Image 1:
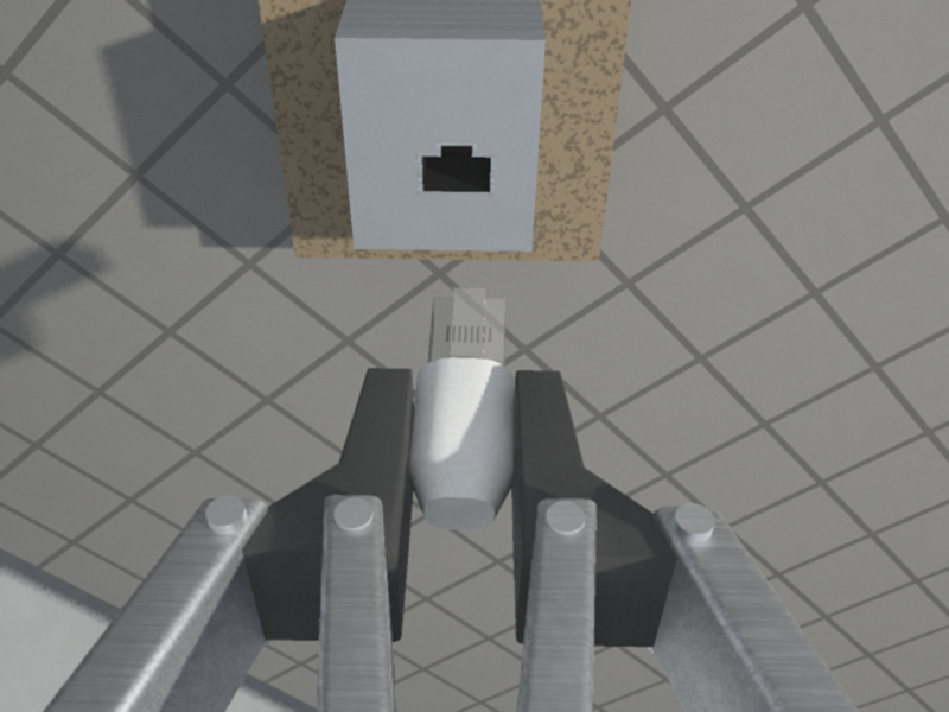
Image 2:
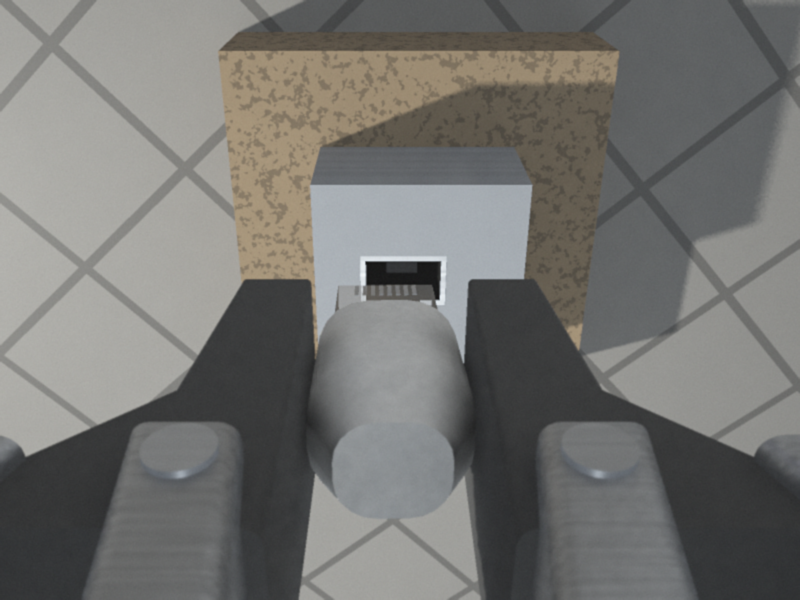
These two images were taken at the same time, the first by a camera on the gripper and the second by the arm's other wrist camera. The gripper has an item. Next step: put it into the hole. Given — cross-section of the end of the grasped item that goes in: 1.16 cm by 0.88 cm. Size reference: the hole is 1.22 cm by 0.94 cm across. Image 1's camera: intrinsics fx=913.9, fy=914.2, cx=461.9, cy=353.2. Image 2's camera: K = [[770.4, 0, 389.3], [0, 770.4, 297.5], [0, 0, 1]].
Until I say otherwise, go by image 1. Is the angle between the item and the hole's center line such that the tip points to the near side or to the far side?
near side
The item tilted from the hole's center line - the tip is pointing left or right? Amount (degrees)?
1° right
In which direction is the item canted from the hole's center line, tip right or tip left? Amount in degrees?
1° right
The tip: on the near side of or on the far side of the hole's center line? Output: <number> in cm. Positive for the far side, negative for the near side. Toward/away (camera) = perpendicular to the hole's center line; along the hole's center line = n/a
0.94
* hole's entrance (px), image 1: (456, 174)
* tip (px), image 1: (469, 310)
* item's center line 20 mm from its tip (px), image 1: (464, 409)
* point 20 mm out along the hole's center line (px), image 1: (453, 237)
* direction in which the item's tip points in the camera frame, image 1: [0.04, -0.77, 0.64]
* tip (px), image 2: (385, 309)
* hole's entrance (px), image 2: (403, 281)
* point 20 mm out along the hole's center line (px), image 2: (405, 345)
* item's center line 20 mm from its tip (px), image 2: (388, 377)
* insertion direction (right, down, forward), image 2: [0.00, -0.47, 0.88]
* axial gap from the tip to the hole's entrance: 2.68 cm
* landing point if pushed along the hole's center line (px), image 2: (386, 226)
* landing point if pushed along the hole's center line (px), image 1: (471, 219)
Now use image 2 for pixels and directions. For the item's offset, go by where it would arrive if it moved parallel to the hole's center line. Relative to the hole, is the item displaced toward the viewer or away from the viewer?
Toward the viewer
